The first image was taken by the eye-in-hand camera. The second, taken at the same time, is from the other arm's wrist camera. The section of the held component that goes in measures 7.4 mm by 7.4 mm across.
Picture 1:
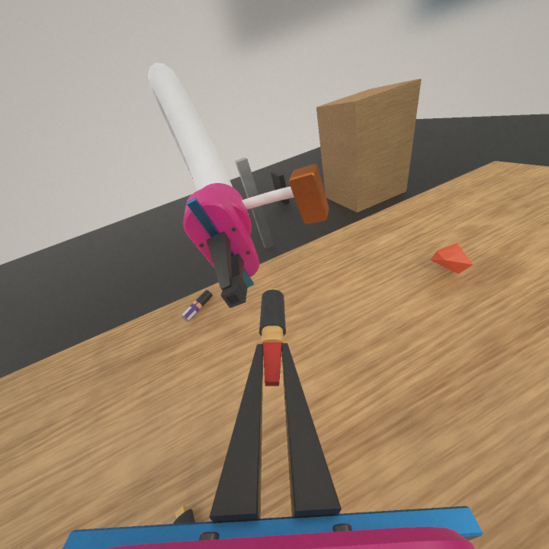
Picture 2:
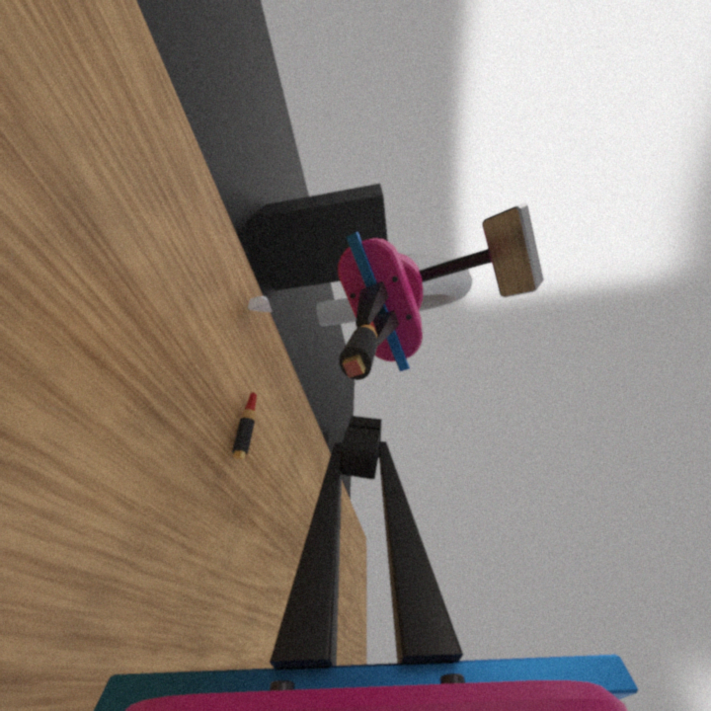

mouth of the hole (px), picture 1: [233, 299]
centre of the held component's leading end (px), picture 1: [272, 292]
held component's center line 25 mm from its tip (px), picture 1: [272, 315]
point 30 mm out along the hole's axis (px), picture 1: [227, 327]
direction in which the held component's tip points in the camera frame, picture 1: [-0.01, -0.56, 0.83]
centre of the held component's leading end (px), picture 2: [353, 368]
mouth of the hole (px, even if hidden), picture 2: [366, 429]
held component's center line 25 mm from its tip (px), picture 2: [361, 349]
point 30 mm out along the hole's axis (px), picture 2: [374, 396]
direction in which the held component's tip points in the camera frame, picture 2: [-0.15, 0.35, -0.93]
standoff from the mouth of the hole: 0.4 mm
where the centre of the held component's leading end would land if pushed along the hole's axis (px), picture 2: [352, 369]
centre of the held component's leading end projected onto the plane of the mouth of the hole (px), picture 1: [272, 291]

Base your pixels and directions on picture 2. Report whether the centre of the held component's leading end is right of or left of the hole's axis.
left

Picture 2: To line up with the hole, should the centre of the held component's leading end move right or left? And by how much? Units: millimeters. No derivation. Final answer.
14.8 mm right

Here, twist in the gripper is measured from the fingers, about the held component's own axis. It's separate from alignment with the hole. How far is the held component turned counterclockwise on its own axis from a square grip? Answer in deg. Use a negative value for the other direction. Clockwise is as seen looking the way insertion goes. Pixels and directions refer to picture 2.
0

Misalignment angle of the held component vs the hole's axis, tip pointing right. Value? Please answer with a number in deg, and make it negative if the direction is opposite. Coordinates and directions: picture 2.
1

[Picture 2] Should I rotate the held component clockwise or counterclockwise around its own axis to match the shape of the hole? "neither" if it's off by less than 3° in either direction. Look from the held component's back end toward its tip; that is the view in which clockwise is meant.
counterclockwise

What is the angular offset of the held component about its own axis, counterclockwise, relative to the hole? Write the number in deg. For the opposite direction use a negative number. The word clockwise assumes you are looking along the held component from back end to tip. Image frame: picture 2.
-23

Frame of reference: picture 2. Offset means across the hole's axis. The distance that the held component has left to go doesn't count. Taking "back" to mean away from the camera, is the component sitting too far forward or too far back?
too far forward

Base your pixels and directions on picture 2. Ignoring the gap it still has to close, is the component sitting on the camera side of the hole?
Yes

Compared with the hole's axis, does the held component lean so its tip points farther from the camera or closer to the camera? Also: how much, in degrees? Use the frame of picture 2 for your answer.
3° closer

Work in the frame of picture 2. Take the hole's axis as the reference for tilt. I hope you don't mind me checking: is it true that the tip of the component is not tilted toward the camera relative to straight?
No
